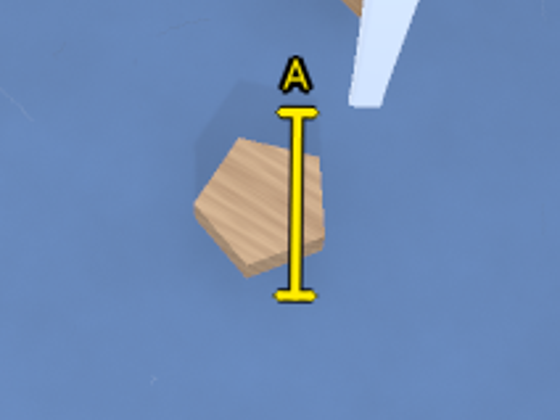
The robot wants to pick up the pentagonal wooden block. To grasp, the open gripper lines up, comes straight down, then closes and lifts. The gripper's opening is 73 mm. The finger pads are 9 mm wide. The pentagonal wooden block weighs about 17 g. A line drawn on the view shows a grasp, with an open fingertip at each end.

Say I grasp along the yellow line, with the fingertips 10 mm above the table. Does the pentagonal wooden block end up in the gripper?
Yes
